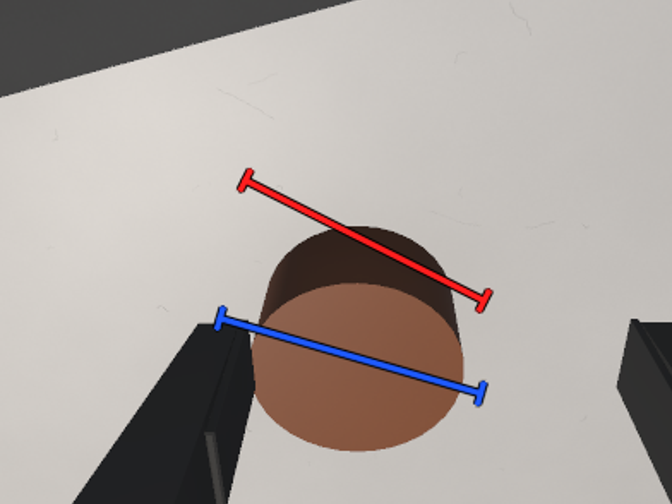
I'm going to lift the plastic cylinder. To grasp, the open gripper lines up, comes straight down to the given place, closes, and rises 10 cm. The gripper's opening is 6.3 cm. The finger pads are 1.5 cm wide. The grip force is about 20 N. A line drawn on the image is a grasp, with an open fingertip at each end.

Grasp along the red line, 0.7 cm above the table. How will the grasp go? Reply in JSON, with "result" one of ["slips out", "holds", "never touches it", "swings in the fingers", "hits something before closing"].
{"result": "slips out"}
